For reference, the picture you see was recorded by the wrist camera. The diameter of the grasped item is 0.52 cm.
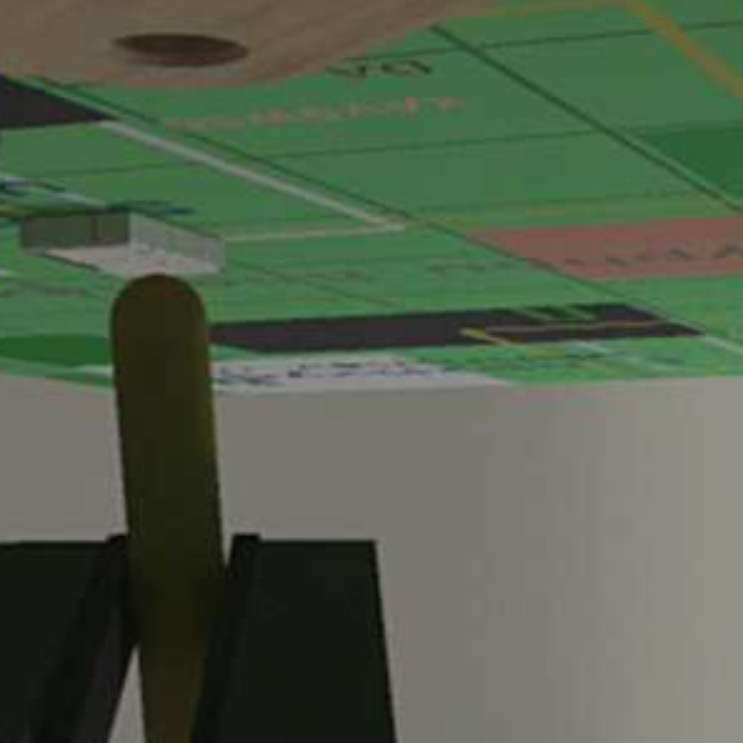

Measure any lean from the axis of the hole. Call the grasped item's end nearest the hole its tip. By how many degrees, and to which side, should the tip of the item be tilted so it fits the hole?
4° to the right
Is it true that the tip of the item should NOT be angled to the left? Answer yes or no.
yes
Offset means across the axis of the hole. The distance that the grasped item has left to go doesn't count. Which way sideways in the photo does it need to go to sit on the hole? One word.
right
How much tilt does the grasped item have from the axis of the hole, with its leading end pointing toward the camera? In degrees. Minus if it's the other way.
17
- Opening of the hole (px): (174,51)
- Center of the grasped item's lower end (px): (154,274)
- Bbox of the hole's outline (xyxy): [109, 36, 238, 65]
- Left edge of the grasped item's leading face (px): (132,275)
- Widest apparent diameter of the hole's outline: 129 px
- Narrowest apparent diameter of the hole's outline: 29 px
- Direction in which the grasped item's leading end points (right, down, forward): [-0.04, -0.95, -0.29]
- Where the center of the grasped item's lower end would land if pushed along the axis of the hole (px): (153,50)
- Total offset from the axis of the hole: 1.1 mm
